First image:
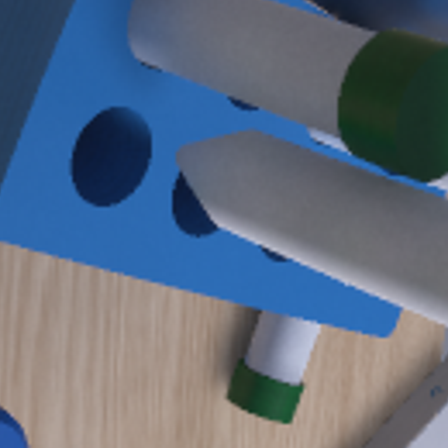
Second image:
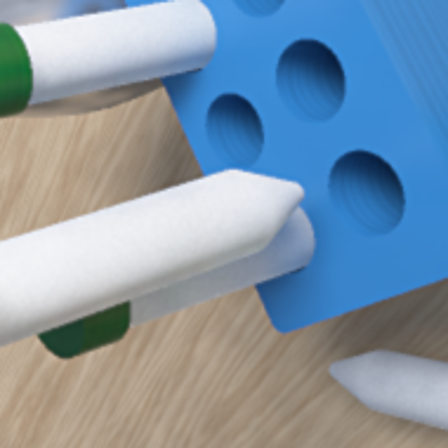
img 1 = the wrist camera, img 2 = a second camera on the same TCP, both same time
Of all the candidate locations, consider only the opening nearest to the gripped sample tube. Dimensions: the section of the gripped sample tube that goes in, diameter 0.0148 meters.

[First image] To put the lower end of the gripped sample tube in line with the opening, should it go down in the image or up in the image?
down
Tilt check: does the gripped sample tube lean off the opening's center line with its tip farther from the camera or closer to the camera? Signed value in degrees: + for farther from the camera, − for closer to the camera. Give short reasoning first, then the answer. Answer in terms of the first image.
Tip at x=184, y=156
30 mm back along its center line: x=325, y=213
If it were straight, that would be at x=326, y=219
The difference has a component of 3.4 px closer to the camera
At about 4.68 px/mm, that's 3.4 / 4.68 = 0.7 mm
Its back end leans asin(0.7 / 30) = 1° that way, so its tip points farther from the camera
Answer: +1
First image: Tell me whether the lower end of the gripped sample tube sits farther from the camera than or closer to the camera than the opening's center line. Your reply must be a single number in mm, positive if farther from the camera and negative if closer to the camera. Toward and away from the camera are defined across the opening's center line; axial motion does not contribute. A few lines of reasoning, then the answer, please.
The first image: tip at x=184, y=156, opening at x=112, y=157
The second image: tip at x=295, y=192, opening at x=365, y=193
Let g be the gap along the axis, d the offset away from the first image's camera, and s the offset downward in the first image
s ≈ -4.7 mm
In the first image it looks 9.8 mm out along the axis: 0.66 g + 0.75 d + 0.01 s = 9.8
In the second image it looks -3.8 mm across the axis (down is positive): -1.0 d - 0.05 s = -3.8
Solving: g = 10.3 mm, d = 4.0 mm
Answer: +4.0
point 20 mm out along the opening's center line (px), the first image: x=195, y=197
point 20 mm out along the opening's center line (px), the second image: x=284, y=219
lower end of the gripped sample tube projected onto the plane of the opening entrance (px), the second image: x=336, y=180
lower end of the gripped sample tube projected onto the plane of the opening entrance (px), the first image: x=142, y=136
